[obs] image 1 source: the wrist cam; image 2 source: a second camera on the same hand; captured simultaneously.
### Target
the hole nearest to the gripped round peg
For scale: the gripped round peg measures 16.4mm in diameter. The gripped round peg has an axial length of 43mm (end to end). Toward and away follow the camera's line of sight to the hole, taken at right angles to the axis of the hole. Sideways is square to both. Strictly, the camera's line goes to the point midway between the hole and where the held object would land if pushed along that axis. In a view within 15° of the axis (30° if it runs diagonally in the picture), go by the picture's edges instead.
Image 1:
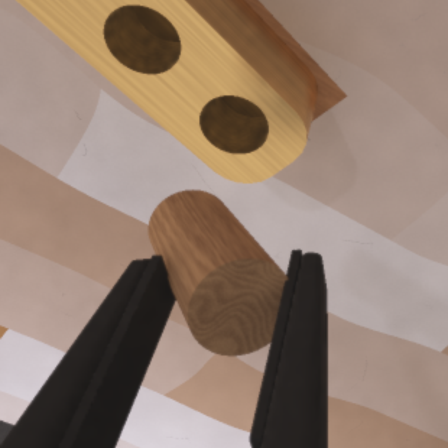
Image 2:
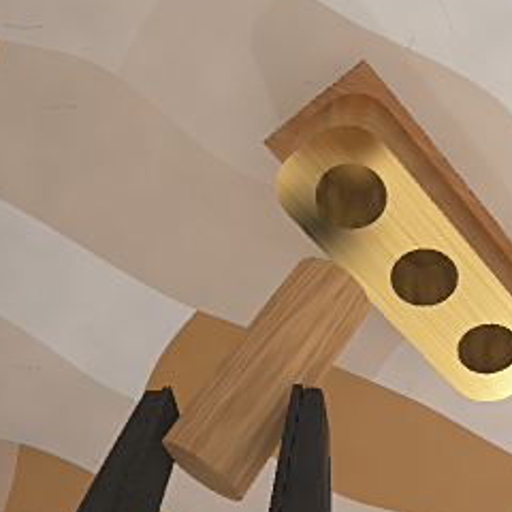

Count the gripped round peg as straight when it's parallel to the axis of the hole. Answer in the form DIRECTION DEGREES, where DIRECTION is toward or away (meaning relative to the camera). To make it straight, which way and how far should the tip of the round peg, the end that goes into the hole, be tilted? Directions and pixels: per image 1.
toward 29

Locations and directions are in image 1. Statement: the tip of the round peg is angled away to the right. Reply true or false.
false
